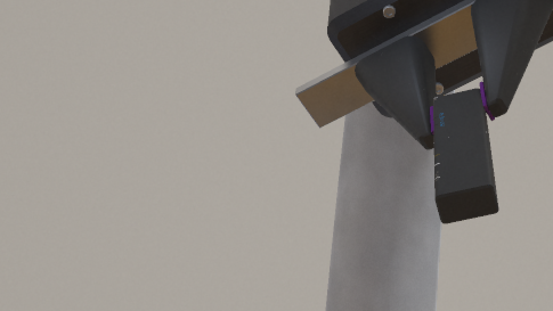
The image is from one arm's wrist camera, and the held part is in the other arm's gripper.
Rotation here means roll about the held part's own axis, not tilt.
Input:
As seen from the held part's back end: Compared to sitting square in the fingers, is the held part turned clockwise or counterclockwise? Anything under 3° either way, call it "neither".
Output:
counterclockwise
